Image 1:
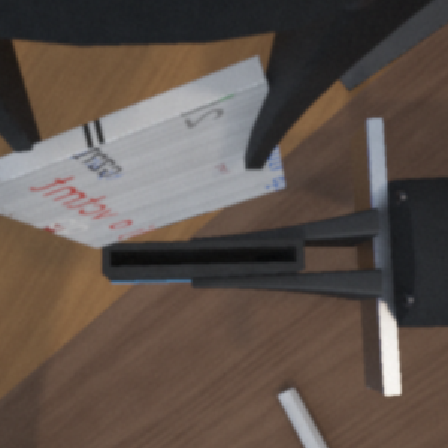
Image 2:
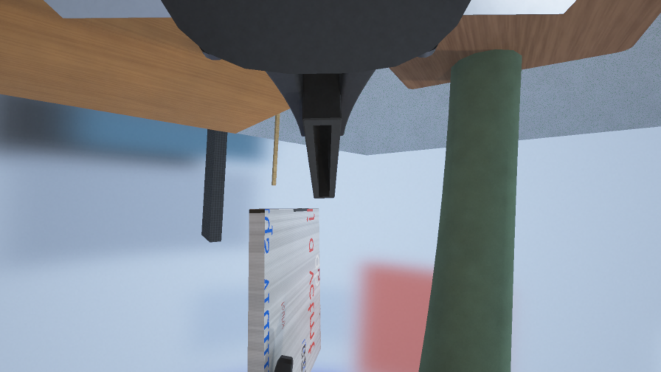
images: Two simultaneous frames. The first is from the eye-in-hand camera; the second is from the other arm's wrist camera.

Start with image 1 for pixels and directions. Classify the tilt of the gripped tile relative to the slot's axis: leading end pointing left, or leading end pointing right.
right
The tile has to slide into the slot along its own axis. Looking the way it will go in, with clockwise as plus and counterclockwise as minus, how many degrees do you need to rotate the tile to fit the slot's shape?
+13°
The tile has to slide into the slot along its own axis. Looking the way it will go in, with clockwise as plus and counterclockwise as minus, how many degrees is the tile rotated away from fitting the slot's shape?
-13°
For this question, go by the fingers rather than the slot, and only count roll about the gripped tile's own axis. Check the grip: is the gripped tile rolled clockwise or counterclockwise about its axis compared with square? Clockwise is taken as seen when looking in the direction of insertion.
counterclockwise
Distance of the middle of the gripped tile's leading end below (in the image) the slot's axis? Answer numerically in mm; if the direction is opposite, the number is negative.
-12.6
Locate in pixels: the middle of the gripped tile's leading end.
(184,212)
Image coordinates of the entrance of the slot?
(202,256)
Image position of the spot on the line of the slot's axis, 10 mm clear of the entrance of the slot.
(205,252)
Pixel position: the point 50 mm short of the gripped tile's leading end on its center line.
(134,167)
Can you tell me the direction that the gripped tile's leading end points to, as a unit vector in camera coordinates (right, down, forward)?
[0.30, 0.09, 0.95]
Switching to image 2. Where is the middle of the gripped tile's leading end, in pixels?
(294,208)
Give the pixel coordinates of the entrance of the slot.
(323,171)
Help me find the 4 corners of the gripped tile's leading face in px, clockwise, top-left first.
(249,208), (264,208), (319,208), (310,208)
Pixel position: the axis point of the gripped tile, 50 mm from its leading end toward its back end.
(294,332)
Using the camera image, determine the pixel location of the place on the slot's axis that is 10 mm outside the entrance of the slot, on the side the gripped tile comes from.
(324,193)
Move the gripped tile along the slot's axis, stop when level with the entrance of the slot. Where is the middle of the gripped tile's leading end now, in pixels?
(294,178)
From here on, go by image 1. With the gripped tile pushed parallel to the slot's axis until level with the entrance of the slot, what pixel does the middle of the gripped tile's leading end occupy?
(182,220)
